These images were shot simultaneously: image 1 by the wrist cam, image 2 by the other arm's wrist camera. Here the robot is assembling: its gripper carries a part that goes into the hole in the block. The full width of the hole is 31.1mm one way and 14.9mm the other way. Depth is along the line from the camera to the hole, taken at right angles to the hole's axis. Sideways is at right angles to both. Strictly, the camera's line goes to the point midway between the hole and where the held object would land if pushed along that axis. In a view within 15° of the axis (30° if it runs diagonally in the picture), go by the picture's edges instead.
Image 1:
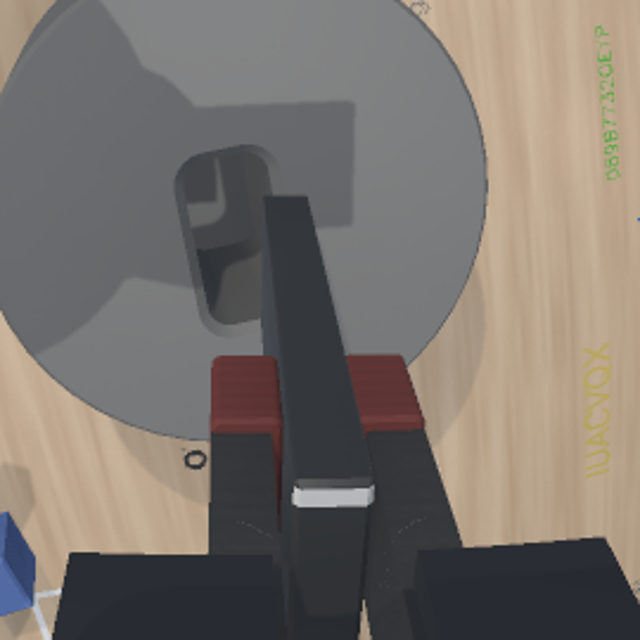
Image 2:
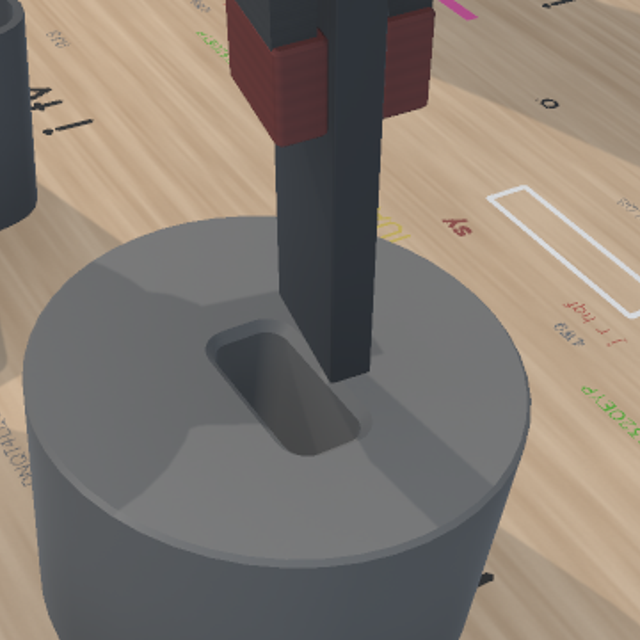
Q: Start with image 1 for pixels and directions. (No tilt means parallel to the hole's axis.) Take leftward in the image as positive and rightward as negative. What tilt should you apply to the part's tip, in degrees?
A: 8°
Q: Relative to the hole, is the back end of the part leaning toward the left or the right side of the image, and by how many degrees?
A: Toward the left side, 8 degrees
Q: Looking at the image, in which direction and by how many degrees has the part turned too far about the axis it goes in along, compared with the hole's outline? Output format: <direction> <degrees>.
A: clockwise 10
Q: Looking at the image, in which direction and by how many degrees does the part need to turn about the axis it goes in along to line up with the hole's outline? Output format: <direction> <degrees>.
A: counterclockwise 10
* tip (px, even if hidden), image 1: [283, 261]
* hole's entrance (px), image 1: [239, 244]
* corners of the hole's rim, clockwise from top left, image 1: [180, 168], [266, 150], [294, 315], [213, 333]
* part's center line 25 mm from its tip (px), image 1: [293, 329]
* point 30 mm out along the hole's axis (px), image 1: [269, 311]
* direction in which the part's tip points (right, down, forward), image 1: [0.00, -0.29, 0.96]
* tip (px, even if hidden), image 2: [323, 333]
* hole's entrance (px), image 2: [286, 383]
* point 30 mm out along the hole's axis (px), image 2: [303, 247]
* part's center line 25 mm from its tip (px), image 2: [323, 221]
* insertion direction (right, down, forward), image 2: [-0.04, 0.70, 0.72]
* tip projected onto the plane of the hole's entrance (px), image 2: [316, 376]
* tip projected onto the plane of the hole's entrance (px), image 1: [272, 241]
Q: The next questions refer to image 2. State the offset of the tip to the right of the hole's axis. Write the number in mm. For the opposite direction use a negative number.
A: +5.1
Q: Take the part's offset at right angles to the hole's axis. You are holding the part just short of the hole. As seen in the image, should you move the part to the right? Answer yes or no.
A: No
